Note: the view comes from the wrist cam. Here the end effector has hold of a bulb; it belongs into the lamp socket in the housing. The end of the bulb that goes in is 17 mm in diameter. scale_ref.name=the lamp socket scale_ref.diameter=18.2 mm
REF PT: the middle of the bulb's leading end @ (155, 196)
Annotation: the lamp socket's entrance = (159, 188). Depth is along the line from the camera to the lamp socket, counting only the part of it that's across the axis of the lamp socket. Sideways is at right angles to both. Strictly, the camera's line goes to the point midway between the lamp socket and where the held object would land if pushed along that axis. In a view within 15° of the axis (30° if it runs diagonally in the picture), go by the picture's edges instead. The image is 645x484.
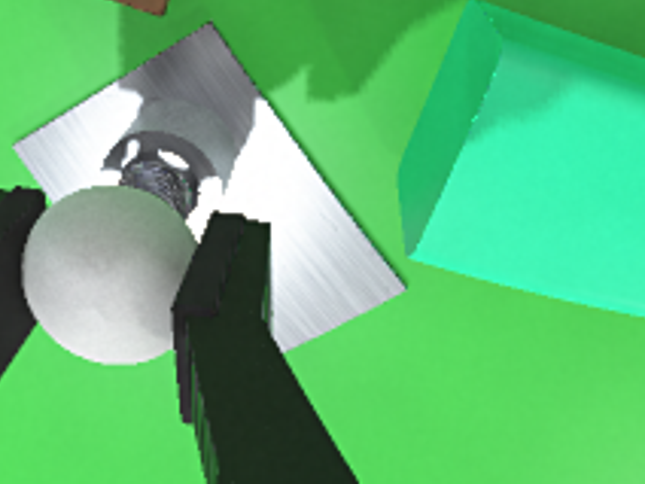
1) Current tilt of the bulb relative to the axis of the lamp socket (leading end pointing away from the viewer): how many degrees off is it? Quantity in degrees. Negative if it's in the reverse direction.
3
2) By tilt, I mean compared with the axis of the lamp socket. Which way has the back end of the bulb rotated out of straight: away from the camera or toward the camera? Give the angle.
Toward the camera, 3°
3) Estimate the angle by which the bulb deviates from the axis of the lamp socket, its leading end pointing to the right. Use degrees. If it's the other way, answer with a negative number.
-1
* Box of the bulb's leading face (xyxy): [120, 163, 190, 227]
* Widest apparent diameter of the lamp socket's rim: 83 px
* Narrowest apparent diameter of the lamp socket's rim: 70 px
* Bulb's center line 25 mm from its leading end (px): (129, 246)
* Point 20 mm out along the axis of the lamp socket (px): (136, 228)
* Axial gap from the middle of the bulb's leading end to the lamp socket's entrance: 4 mm
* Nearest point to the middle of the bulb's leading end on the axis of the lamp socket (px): (155, 195)
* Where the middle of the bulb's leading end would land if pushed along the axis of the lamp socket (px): (159, 189)
